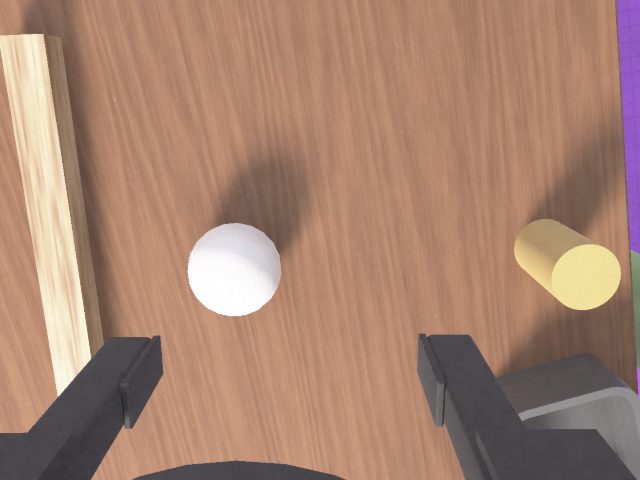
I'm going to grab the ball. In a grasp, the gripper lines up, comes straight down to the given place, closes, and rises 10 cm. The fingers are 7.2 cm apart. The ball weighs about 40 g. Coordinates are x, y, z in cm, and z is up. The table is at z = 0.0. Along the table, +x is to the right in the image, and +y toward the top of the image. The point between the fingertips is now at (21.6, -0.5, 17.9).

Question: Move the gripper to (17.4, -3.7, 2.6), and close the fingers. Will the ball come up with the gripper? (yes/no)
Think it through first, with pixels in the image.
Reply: Open fingertips: (164, 286) and (295, 285)
Their height above the table: 2.6 cm
Way in: clear.
The fingers overlap it by 2.4 cm from their tips.
Width at the pads: 4.9 cm
Once gripped, the pads press on it about 10° from head-on.
Weight: about 40 g
Center of mass: (235, 269), 0.9 cm horizontally from the middle of where it's gripped
The pads can hold that.
Answer: yes

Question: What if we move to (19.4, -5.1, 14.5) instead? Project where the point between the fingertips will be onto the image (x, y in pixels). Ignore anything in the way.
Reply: (237, 430)

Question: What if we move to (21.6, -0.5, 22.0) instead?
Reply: (279, 436)

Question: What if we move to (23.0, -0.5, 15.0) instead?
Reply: (337, 315)

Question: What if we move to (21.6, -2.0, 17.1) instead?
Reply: (291, 388)
